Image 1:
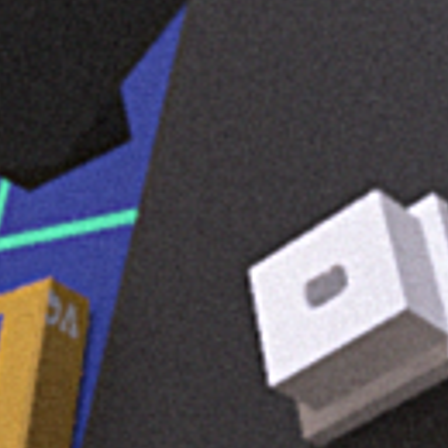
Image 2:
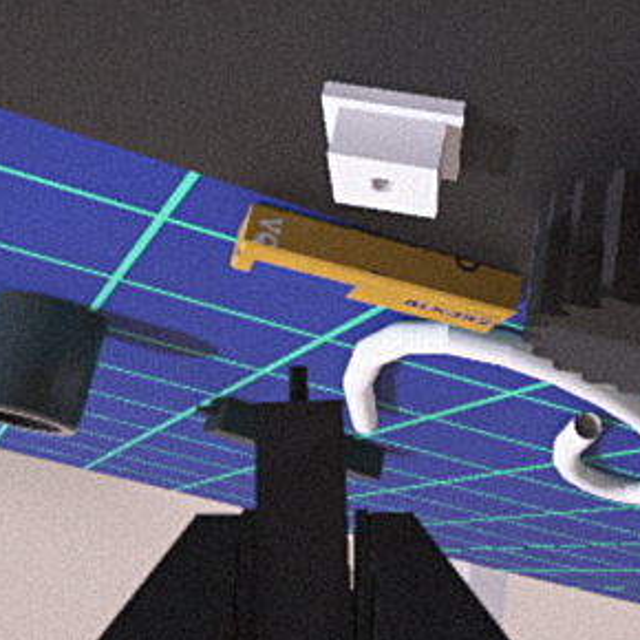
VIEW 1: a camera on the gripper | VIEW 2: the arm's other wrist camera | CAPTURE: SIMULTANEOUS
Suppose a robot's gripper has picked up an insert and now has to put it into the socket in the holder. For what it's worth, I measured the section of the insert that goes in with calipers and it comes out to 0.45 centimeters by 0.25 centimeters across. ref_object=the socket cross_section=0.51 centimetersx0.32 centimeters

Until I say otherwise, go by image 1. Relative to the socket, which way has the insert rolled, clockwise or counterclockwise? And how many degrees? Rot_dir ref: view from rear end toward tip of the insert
4° clockwise
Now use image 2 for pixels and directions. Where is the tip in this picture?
[297, 371]
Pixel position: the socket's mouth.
[383, 186]
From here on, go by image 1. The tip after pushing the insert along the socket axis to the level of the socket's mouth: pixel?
[289, 250]
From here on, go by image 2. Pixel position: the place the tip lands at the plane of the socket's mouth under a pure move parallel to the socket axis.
[337, 188]
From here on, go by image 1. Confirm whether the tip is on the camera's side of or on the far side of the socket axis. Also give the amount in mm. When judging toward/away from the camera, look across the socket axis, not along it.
6.9 mm to the far side
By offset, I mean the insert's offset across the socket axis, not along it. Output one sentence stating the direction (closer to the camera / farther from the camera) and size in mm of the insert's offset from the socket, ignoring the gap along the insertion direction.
The insert is 6.9 mm farther from the camera.
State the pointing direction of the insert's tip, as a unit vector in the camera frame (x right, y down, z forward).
[0.63, 0.31, 0.71]
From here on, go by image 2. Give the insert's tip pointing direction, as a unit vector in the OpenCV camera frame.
[-0.05, -0.85, 0.52]
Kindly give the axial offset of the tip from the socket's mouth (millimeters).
25.3
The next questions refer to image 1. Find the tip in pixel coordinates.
[107, 136]
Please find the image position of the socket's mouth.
[324, 287]
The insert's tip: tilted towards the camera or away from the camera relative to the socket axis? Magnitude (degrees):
15° away
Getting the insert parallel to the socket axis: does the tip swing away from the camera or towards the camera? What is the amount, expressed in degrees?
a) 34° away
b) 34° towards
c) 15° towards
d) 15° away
c
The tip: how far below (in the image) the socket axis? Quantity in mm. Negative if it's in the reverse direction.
-1.2
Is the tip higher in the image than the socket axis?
yes
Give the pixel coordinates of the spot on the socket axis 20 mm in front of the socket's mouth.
[180, 197]
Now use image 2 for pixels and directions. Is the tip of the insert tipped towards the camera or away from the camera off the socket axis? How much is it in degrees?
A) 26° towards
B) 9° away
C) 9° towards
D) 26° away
B
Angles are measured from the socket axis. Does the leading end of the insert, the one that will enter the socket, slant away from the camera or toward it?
away
